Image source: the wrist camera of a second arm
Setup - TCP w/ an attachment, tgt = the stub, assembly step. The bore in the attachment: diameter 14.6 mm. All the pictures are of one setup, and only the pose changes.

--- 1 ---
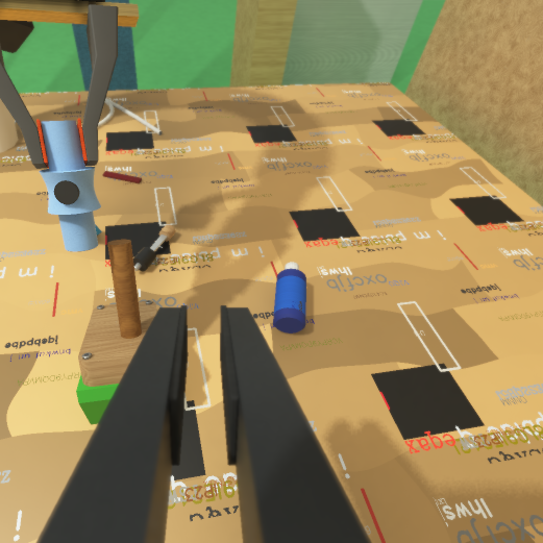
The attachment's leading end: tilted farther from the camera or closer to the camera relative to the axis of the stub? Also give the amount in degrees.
3 deg farther
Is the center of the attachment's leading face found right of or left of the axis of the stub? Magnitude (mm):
20.8 mm left
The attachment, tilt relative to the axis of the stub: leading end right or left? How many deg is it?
1 deg right

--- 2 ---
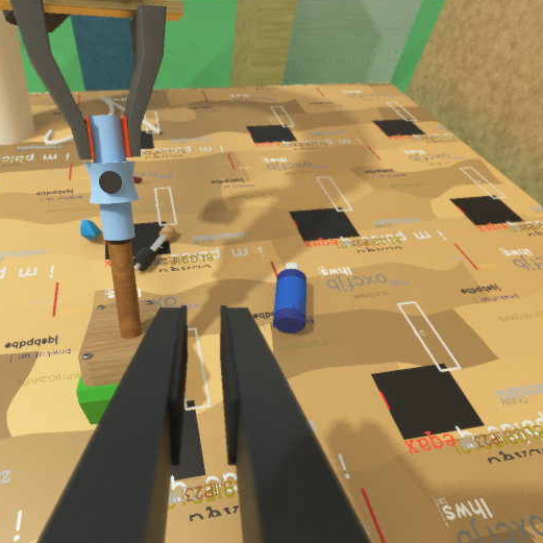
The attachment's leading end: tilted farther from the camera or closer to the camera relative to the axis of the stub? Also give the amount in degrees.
0 deg
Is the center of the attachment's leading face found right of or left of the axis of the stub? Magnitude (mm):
0.4 mm right
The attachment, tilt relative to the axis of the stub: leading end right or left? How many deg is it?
0 deg

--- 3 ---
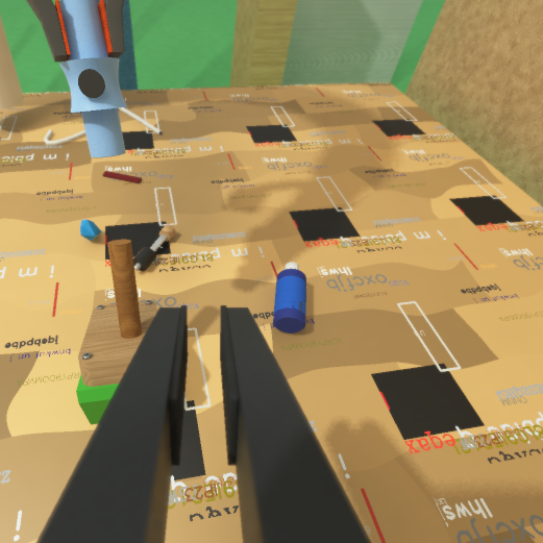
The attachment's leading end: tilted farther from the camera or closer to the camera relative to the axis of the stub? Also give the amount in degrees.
6 deg farther
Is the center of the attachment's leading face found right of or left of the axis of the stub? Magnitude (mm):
0.2 mm right
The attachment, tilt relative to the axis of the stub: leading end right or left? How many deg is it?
4 deg right

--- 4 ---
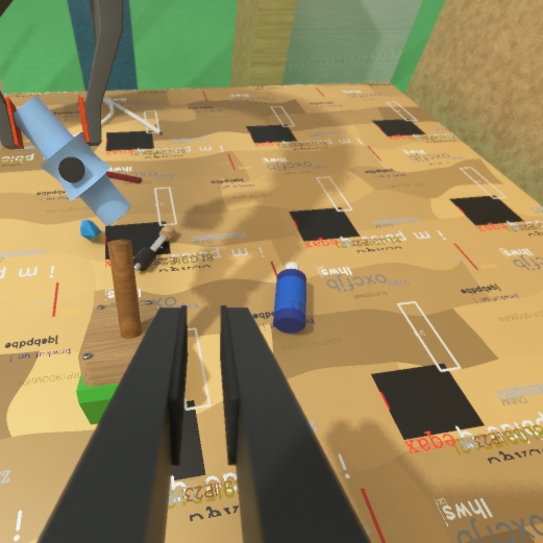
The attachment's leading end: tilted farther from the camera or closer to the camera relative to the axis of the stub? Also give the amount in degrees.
4 deg farther
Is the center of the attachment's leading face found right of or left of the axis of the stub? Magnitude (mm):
1.3 mm right
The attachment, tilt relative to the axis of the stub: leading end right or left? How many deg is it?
34 deg right

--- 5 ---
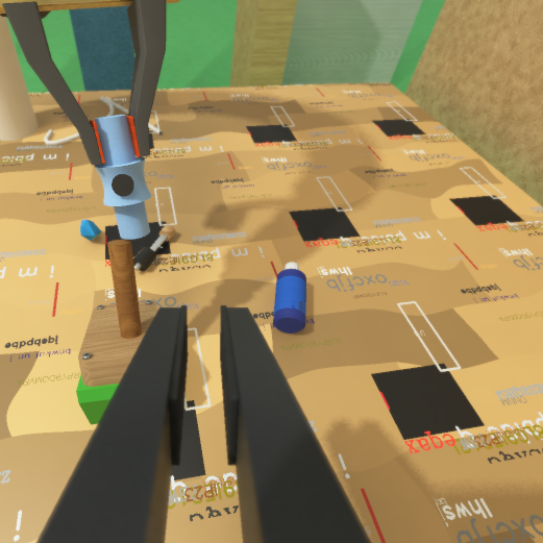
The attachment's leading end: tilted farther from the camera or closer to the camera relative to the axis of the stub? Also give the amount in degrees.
7 deg farther
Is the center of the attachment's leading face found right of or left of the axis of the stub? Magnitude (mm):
9.7 mm right
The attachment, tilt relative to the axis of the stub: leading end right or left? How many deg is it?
5 deg right

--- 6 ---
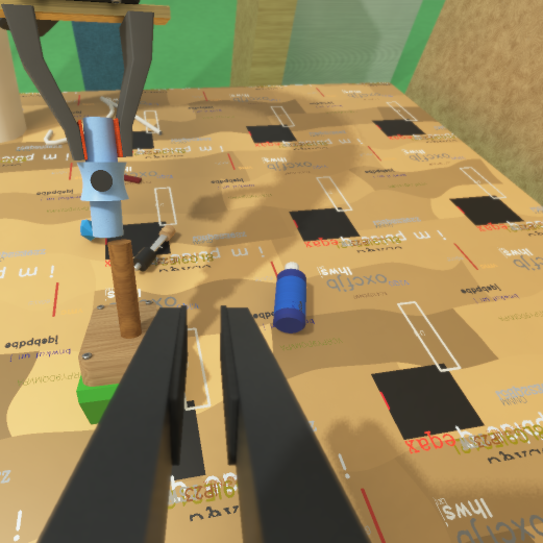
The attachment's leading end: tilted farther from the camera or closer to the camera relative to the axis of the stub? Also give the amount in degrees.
2 deg closer
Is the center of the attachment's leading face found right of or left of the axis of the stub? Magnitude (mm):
5.7 mm left
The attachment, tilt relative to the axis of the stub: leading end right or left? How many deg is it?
3 deg left

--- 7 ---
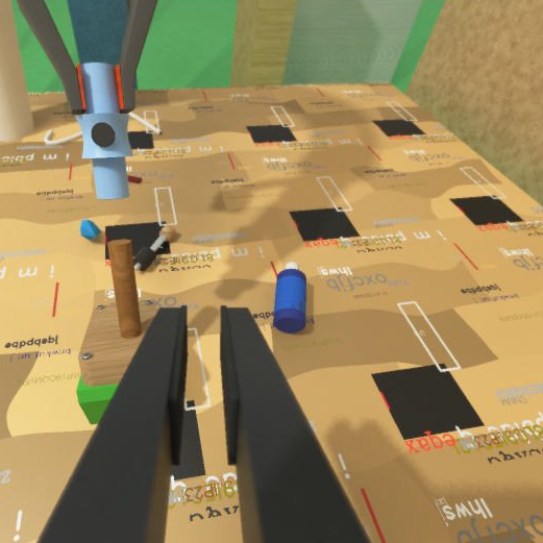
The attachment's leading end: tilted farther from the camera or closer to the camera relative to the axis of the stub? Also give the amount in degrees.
0 deg
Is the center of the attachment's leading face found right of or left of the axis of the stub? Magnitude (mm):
0.0 mm
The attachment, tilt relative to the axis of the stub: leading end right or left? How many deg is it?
0 deg

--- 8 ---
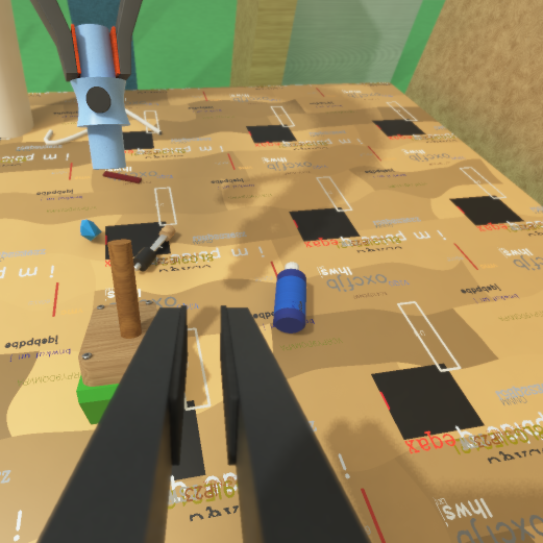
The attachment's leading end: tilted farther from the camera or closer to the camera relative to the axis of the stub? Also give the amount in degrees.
0 deg
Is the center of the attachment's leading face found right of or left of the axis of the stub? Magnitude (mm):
0.0 mm
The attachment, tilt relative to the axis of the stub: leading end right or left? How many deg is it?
0 deg
